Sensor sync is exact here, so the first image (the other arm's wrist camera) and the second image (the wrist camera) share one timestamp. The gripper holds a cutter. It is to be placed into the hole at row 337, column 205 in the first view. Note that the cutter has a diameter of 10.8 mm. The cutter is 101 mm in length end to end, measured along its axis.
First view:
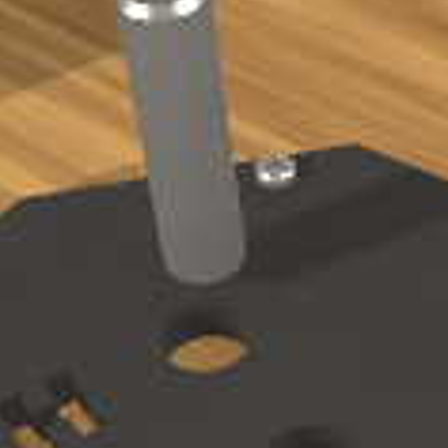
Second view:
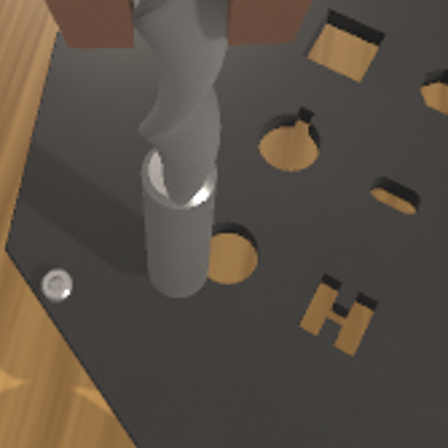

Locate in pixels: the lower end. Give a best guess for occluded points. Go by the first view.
(205, 258)
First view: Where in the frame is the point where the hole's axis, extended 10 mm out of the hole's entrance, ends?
(198, 283)
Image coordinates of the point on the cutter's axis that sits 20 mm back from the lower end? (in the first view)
(187, 147)
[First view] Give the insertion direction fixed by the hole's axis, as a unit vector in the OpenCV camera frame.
[0.08, 0.64, 0.76]
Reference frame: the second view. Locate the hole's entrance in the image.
(227, 252)
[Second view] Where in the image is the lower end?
(178, 269)
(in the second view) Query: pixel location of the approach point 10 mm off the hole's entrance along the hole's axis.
(227, 234)
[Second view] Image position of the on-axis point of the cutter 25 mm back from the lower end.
(178, 220)
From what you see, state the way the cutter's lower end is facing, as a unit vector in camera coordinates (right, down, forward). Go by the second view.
[0.00, 0.56, 0.83]
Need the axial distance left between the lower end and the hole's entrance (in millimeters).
4.3
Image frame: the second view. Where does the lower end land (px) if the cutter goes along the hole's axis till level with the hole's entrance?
(179, 277)
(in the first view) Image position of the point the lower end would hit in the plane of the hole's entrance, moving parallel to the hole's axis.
(208, 281)
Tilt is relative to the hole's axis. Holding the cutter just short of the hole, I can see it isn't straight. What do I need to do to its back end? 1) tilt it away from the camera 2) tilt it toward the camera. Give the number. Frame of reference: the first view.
1
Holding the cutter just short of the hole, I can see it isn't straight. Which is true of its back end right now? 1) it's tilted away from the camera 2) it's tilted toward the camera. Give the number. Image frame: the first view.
2
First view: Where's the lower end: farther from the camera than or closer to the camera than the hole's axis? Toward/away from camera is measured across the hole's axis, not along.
farther
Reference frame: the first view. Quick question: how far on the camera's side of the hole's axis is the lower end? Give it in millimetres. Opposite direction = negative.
-10.0
